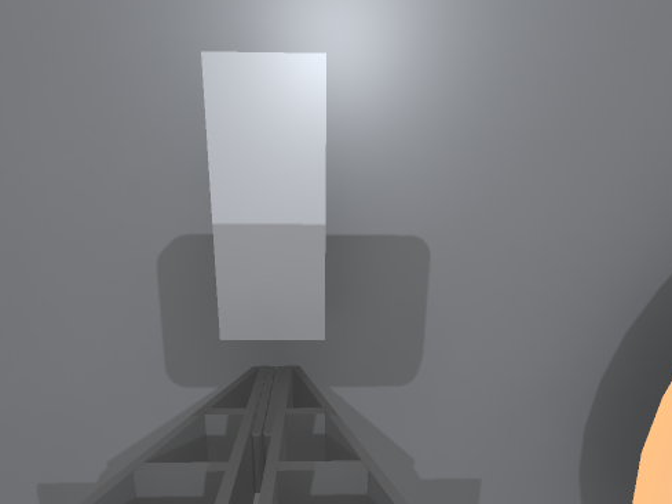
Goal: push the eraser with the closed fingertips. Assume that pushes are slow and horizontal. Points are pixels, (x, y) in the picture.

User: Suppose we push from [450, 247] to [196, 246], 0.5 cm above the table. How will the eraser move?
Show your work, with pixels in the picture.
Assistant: In the picture, it goes mostly left.
The center of mass is at [272, 206].
The push's line passes below the center of mass.
Pushing left, below the center of mass, turns it clockwise.
Answer: It slides, and turns clockwise by about 50° (seen from above).
